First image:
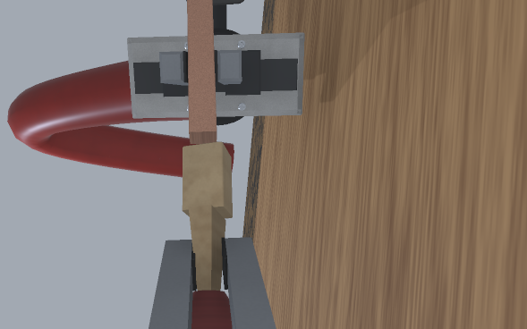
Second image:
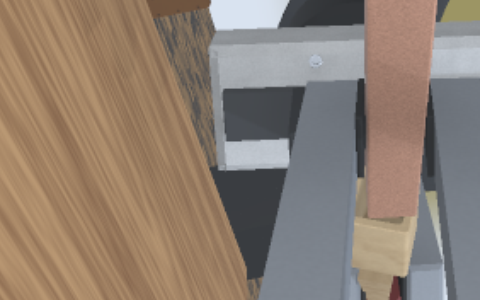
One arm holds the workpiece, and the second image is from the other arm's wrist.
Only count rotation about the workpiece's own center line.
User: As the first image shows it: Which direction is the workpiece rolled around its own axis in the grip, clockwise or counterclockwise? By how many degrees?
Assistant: counterclockwise, 15 degrees
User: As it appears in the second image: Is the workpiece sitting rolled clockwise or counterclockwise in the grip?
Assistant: clockwise
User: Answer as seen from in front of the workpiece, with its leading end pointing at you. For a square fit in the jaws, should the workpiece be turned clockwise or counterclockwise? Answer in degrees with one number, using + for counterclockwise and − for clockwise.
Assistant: 15
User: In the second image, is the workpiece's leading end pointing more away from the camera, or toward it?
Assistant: toward
